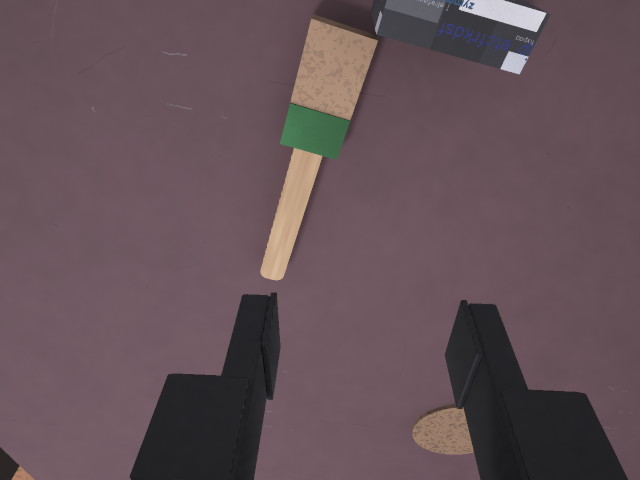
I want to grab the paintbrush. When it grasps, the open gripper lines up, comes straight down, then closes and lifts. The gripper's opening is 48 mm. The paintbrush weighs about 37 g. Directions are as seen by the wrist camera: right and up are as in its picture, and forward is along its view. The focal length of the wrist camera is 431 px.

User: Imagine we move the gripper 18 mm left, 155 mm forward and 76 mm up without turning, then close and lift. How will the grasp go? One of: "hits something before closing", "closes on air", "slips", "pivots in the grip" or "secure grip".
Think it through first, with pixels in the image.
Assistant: Open fingertips: (273, 156) and (349, 158)
Their height above the table: 4 mm
Way in: clear.
The fingers overlap it by 9 mm from their tips.
Width at the pads: 33 mm
Once gripped, the pads press on it about 10° from head-on.
Weight: about 37 g
Center of mass: (306, 155), 3 mm horizontally from the middle of where it's gripped
The pads can hold that.
Answer: secure grip
